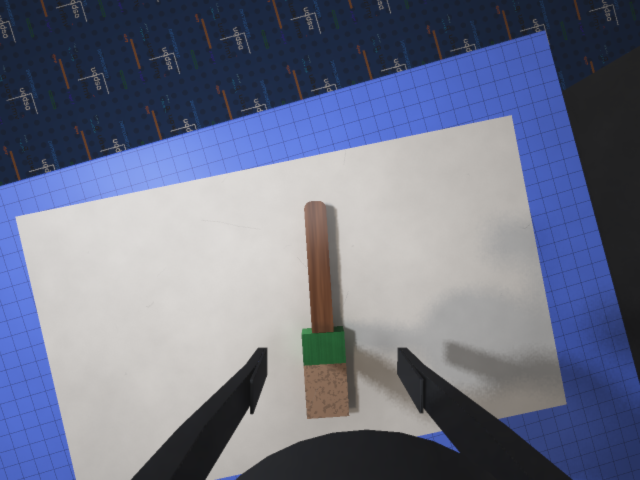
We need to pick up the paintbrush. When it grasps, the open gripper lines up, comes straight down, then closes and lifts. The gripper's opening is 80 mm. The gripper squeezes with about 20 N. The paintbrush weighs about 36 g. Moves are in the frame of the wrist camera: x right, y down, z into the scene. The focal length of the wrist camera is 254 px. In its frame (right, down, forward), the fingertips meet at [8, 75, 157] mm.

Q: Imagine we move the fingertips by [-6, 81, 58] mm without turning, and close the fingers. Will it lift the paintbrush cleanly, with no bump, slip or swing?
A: No
